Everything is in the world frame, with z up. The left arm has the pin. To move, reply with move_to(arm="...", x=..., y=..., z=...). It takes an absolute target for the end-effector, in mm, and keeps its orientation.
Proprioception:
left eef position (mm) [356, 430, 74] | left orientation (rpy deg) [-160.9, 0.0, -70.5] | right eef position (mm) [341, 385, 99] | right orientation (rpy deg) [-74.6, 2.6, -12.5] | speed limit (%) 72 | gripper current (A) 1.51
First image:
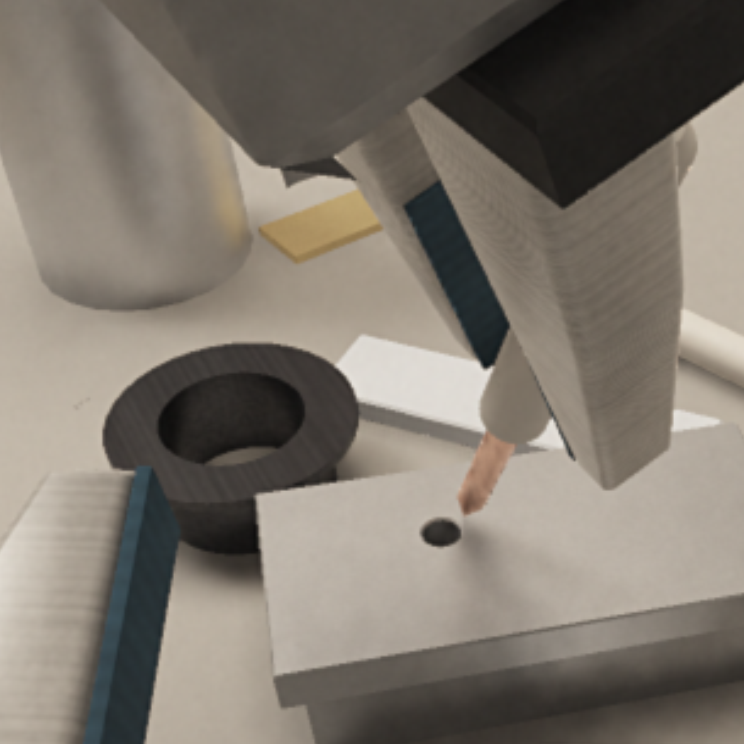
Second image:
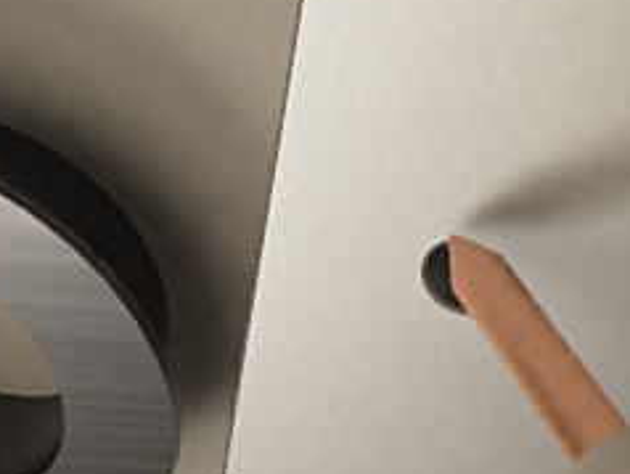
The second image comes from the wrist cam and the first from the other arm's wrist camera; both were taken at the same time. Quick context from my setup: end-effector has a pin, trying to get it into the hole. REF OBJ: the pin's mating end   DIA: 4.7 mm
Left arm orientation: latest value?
[-160.9, 0.0, -70.5]
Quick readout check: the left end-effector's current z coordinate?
74 mm
